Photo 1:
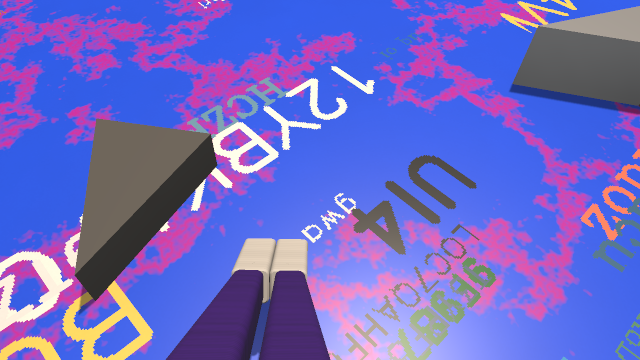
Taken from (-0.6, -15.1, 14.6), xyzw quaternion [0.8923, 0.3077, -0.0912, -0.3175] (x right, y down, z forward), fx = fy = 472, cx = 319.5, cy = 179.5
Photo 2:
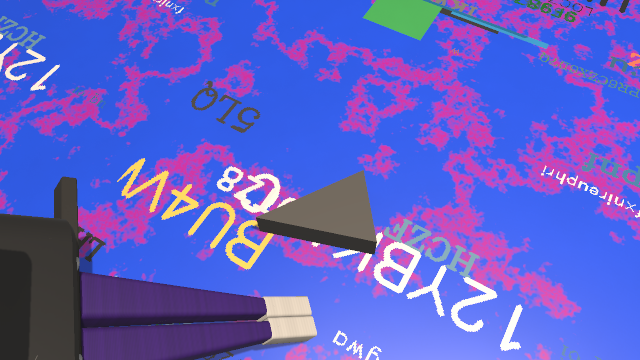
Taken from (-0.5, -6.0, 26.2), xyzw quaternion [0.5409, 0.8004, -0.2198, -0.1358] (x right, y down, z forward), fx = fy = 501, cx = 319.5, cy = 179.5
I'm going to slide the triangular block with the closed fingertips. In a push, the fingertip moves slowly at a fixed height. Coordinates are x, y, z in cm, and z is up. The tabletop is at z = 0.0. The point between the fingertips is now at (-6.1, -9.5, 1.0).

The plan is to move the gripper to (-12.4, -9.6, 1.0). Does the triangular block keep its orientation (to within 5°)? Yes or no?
No
